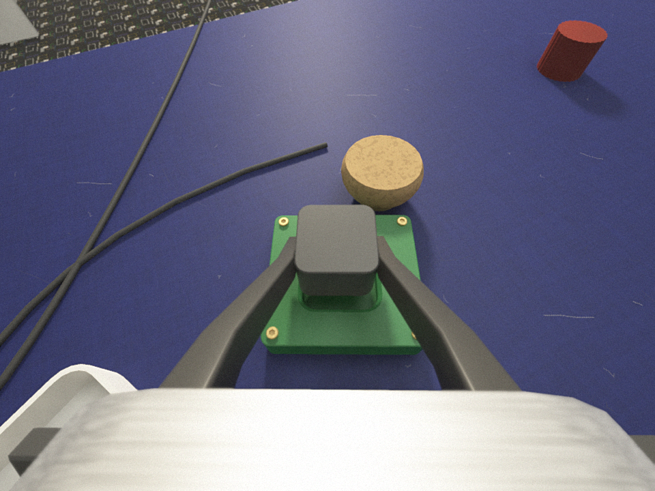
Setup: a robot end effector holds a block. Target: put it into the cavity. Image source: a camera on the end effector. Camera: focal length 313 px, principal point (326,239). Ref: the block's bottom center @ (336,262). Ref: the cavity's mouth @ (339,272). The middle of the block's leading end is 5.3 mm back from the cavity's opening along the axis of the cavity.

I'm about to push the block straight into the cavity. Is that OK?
Not yet. Shift the block 1.9 mm right and 2.9 mm closer to the camera. Then guide it straight in.
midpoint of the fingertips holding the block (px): (336,246)
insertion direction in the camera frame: [0.02, 0.53, 0.85]
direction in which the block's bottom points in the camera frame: [0.02, 0.53, 0.85]
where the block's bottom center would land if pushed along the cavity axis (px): (336,267)
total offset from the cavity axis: 3.4 mm
